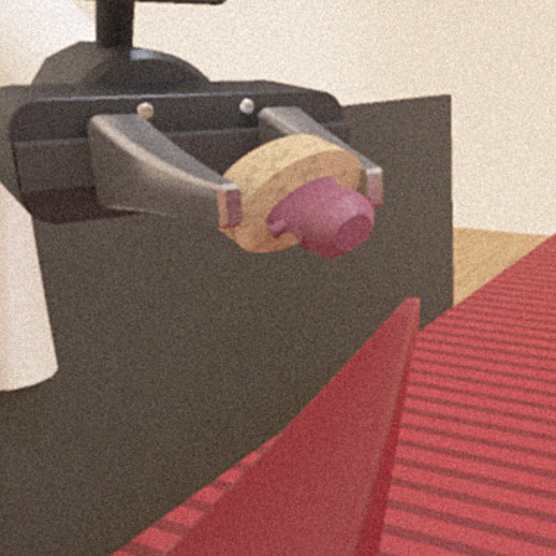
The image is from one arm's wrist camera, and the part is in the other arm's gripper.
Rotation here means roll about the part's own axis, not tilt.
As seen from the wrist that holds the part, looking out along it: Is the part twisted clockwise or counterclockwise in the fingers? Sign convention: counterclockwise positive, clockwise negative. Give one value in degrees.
-25.6

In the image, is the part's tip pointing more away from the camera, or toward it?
Toward

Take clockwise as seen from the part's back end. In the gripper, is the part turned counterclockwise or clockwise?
Clockwise

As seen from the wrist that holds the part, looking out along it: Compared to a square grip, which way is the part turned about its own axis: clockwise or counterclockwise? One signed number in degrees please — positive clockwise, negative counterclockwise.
25.6

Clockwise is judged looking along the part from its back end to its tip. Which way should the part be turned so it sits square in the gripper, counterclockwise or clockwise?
Counterclockwise
